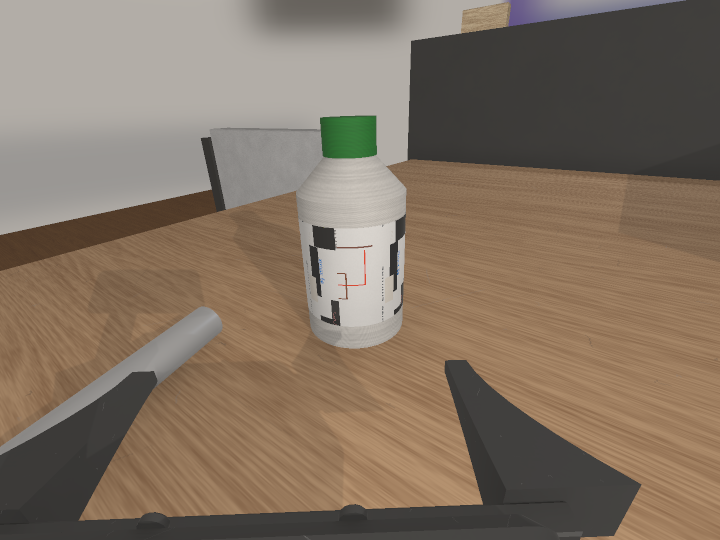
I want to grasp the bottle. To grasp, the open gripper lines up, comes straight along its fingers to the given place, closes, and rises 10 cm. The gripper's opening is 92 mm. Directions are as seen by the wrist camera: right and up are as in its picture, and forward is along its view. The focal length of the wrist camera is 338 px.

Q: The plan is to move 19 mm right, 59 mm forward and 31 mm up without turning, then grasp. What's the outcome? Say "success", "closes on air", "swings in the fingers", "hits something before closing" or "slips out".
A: closes on air

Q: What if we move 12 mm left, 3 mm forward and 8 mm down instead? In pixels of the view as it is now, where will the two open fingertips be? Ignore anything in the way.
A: [124, 396] and [405, 385]

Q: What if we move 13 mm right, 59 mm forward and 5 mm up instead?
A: [253, 327] and [440, 321]

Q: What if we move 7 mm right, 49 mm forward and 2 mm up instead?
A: [235, 337] and [434, 330]

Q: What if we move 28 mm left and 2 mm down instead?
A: [66, 382] and [355, 371]

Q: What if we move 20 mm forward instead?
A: [187, 358] and [431, 349]

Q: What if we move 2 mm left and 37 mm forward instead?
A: [205, 348] and [419, 340]

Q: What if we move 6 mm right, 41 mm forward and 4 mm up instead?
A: [226, 337] and [435, 330]
